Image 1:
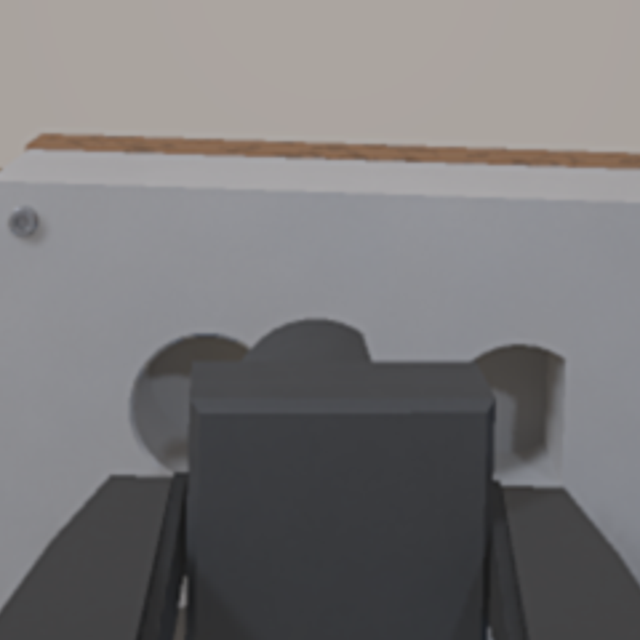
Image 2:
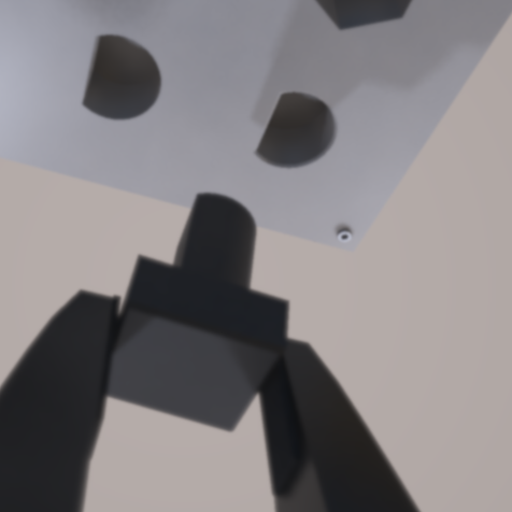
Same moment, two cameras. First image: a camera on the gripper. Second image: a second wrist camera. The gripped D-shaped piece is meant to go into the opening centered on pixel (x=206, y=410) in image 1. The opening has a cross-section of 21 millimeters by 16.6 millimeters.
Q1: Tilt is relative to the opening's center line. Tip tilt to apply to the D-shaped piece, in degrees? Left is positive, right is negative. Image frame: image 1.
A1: -4.7°
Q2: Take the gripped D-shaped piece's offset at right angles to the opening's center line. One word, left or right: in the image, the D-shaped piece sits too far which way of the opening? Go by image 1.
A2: right
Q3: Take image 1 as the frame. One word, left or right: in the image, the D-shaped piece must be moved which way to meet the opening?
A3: left
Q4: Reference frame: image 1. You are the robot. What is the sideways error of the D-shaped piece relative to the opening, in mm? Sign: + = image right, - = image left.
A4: +13.6 mm
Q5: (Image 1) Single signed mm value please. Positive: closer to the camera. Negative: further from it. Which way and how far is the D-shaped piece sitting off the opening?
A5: 14.2
